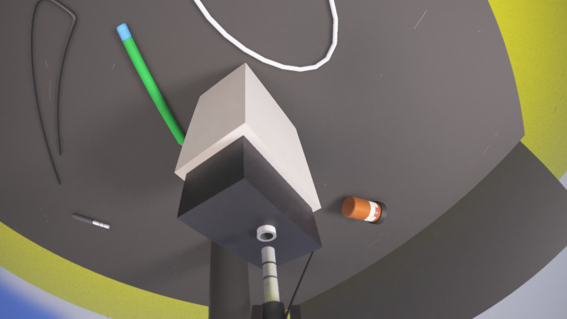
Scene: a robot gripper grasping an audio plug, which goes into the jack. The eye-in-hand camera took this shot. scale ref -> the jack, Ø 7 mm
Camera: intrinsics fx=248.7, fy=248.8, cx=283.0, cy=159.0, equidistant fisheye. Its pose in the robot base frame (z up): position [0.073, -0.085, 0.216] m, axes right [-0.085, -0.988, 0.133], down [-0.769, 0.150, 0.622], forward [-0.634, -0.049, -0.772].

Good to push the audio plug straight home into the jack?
Yes. It's lined up and straight, so slide it straight in.
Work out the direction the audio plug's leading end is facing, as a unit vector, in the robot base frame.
[-0.01, -0.03, -1.00]
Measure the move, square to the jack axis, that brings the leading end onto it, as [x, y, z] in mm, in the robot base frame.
[-0.2, -0.1, 0.0]
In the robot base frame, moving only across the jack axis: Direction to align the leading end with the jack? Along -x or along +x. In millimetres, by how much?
0.2 mm -x
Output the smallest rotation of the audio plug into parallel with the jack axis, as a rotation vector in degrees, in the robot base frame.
[2, 0, 0]
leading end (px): [267, 248]
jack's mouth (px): [266, 236]
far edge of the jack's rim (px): [267, 239]
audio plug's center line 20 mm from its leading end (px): [270, 284]
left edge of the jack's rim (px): [260, 236]
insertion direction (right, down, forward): [-0.13, -0.62, 0.77]
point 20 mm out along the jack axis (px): [270, 270]
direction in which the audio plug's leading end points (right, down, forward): [-0.10, -0.62, 0.78]
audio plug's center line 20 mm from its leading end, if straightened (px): [272, 284]
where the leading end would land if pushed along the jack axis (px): [266, 236]
